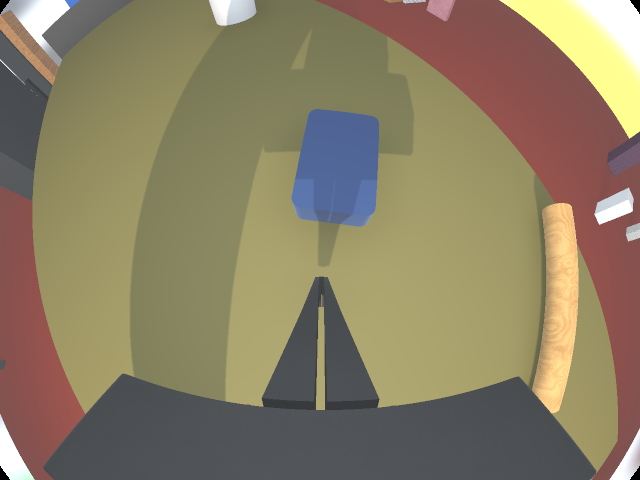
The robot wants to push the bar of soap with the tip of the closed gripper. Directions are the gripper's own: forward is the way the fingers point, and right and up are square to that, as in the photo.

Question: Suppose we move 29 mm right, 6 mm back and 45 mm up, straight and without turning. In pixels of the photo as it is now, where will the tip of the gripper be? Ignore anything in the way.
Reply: (368, 217)

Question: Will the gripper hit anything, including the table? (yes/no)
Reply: no
